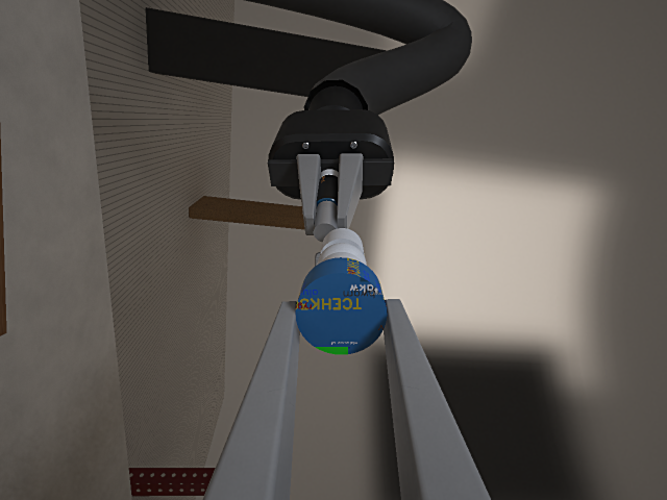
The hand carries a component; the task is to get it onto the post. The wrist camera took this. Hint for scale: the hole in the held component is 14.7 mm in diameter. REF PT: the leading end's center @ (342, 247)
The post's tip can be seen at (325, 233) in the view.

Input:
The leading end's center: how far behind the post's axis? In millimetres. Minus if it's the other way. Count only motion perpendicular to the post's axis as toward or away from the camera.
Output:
4.2
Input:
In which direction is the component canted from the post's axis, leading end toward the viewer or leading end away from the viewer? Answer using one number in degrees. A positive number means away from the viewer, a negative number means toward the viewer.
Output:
21
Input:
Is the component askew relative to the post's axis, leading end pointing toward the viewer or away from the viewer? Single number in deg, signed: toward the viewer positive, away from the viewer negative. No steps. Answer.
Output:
-21
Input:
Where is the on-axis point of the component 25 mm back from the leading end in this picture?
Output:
(342, 262)
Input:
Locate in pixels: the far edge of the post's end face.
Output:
(324, 242)
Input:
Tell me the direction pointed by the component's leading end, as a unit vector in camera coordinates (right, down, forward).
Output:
[0.02, -0.31, 0.95]
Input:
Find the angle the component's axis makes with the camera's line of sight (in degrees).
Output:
17
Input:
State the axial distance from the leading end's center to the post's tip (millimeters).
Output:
7.2
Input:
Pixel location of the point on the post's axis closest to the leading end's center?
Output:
(324, 240)
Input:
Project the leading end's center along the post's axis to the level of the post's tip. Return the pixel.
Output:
(342, 240)
